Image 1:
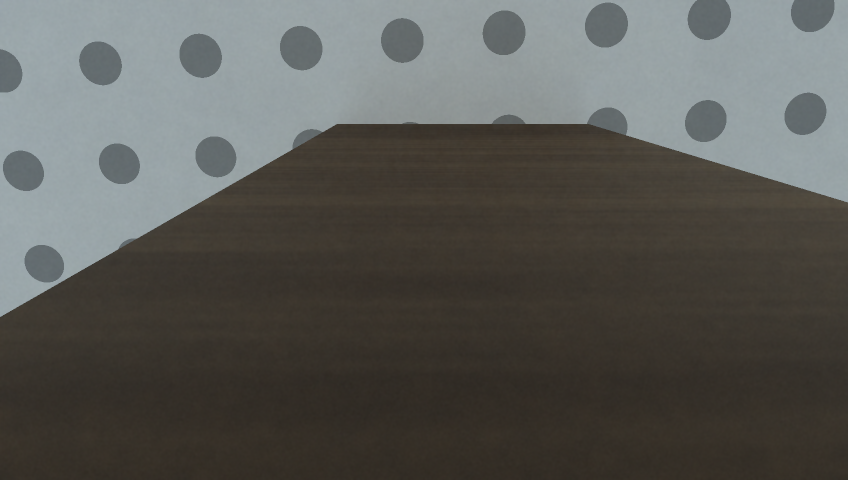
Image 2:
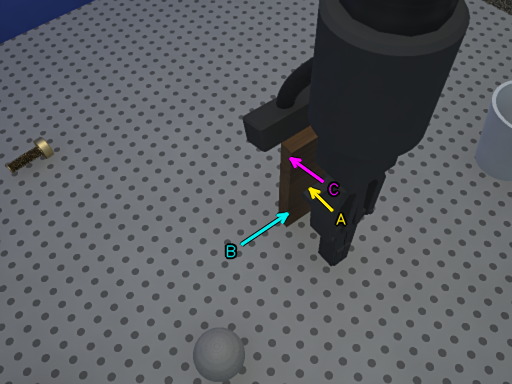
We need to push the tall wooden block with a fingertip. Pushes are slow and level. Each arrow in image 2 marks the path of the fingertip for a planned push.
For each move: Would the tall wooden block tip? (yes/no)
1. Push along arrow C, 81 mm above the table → yes
